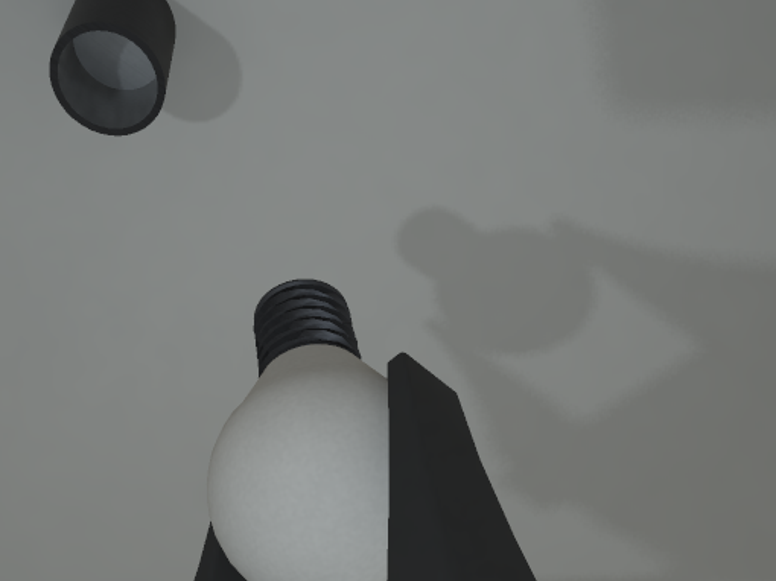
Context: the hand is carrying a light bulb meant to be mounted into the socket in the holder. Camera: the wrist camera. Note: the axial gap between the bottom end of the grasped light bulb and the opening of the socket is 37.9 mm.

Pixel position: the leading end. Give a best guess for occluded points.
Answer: x=301, y=315
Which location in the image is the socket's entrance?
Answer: x=108, y=81
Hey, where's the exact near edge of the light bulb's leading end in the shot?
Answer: x=308, y=279
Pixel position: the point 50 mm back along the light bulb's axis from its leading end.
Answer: x=343, y=562
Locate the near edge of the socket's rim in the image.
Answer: x=107, y=31
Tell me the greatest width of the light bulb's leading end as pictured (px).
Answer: 89 px
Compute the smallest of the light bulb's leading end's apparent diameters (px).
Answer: 69 px
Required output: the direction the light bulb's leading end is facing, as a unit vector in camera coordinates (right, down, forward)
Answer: [-0.13, -0.74, 0.66]
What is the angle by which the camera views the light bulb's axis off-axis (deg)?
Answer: 40.0°
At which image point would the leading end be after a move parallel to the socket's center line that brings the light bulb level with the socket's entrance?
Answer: x=293, y=200
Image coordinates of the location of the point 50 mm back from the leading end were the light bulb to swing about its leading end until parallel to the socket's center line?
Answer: x=316, y=558
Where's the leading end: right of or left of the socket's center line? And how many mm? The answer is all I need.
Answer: right, 37 mm
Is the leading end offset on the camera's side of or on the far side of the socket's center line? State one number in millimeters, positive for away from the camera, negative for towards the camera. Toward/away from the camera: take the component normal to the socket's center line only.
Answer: 18
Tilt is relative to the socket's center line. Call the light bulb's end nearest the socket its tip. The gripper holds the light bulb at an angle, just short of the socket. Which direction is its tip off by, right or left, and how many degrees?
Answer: Left, 4.3 degrees
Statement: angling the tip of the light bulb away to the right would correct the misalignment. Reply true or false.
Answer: true
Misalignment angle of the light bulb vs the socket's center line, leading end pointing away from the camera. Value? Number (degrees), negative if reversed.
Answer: -0.7
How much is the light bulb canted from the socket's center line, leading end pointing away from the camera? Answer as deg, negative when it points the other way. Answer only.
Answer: -0.7
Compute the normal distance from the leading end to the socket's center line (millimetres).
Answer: 41 mm
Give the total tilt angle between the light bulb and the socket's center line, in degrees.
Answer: 4.4°
